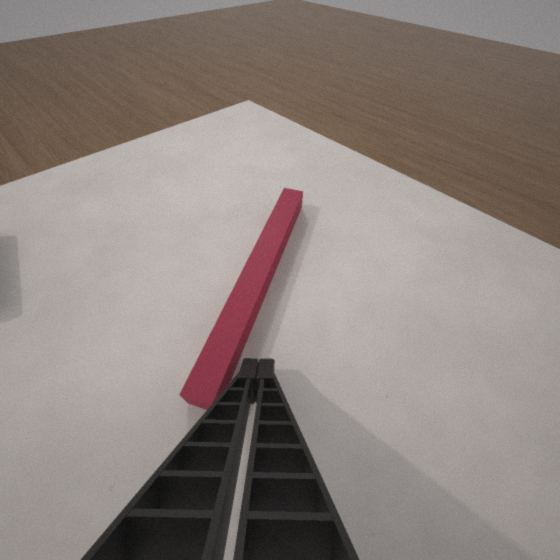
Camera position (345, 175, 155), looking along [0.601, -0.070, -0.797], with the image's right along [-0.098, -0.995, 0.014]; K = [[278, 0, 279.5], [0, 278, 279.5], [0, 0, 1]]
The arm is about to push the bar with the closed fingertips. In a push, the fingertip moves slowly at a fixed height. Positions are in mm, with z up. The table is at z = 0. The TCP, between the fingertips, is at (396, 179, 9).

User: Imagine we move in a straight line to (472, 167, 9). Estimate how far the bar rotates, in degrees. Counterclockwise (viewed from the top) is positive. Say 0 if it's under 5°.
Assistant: 0

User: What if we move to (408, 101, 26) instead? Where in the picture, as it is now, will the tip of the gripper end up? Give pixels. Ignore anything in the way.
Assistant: (403, 323)

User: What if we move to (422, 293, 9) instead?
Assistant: (49, 343)
